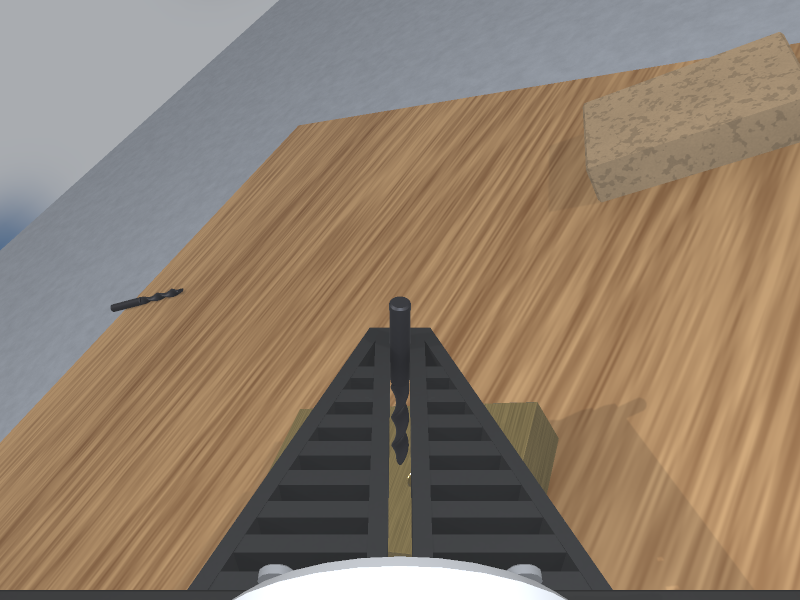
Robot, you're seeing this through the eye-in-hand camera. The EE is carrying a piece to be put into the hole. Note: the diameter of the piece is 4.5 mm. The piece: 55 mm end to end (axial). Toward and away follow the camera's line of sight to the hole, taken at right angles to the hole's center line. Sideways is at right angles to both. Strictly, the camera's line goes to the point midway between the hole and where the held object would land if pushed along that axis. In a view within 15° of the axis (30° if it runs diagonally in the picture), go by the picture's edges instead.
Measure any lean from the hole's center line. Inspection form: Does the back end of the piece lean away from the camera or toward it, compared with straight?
The back end leans 18° toward the camera.
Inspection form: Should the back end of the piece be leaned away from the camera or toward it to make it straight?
The back end should be leaned 18° away from the camera.
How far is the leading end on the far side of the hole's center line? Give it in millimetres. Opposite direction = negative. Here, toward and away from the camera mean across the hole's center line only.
2.3
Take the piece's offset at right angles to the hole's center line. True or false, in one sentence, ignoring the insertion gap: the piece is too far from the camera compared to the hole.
True, it is too far from the camera.
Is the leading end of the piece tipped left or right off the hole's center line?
left
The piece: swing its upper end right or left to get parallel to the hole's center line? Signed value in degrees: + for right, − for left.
-22
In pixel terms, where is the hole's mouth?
(415, 478)
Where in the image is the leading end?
(399, 457)
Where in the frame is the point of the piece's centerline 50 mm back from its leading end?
(399, 319)
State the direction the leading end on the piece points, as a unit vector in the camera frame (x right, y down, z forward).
[0.00, 0.74, 0.67]
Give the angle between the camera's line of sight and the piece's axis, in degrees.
35 deg
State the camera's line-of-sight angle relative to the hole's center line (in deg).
44 deg
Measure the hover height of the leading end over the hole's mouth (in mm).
7.1 mm
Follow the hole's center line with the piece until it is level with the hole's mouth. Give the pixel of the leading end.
(412, 472)
